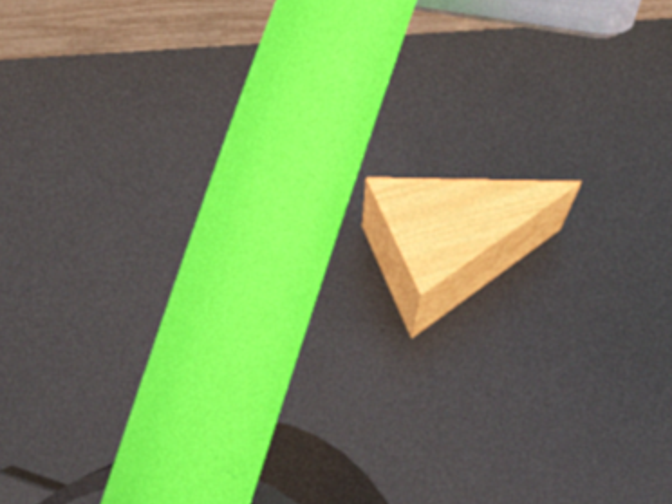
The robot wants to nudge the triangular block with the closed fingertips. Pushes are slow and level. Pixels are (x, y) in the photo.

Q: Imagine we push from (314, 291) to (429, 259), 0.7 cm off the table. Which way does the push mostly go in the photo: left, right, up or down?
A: right

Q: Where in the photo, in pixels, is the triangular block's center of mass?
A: (451, 239)

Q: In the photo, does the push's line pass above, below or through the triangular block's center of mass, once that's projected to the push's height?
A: Through it

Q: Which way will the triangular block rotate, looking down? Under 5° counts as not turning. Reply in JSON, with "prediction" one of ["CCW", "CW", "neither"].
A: {"prediction": "neither"}
